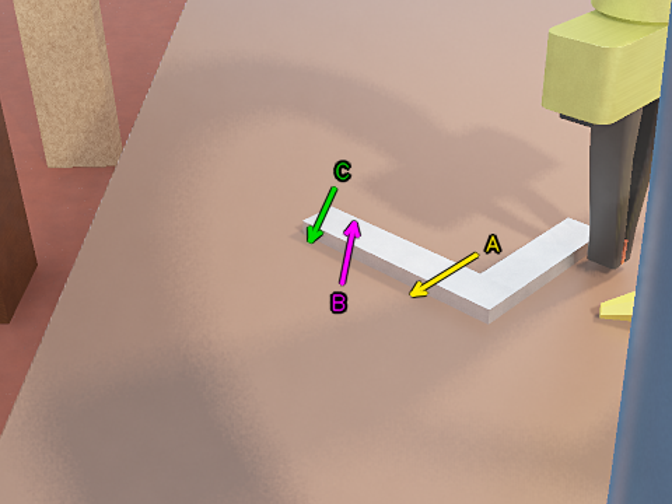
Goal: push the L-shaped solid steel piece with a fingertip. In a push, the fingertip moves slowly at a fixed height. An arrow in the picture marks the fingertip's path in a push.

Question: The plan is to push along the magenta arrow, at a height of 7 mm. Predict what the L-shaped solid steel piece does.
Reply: It slides, and turns clockwise by about 20° (seen from above).
